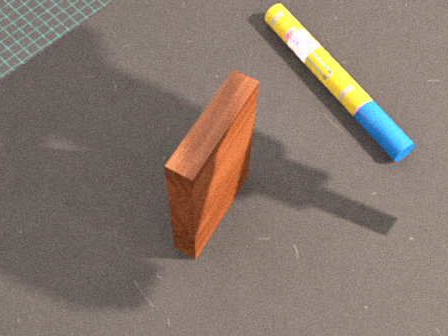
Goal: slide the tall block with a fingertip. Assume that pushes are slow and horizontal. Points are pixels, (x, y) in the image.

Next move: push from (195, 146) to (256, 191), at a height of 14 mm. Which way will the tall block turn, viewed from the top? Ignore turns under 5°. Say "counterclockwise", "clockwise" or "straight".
clockwise
